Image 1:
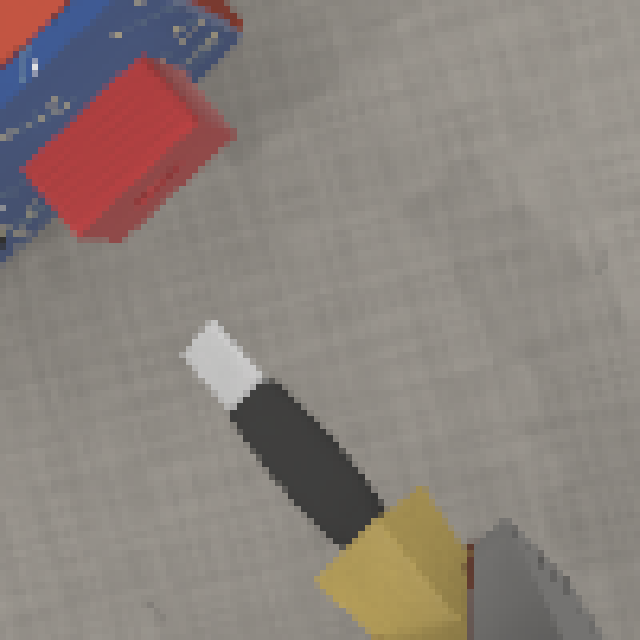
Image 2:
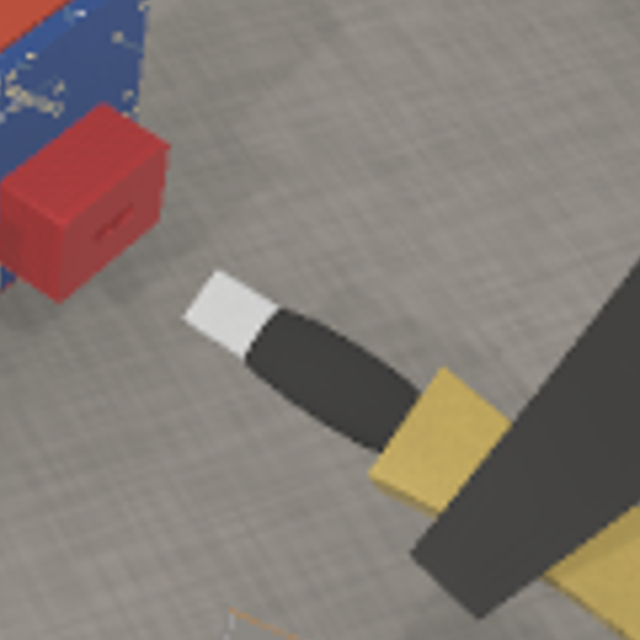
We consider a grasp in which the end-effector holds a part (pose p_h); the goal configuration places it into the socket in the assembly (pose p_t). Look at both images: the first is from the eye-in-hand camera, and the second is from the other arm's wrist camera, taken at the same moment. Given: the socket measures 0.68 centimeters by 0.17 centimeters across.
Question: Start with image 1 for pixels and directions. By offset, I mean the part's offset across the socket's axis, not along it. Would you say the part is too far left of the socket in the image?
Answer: Yes
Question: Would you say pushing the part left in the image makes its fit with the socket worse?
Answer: Yes
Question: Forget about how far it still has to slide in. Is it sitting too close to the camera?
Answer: Yes
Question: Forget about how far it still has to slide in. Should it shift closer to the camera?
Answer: No
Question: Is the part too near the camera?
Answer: Yes
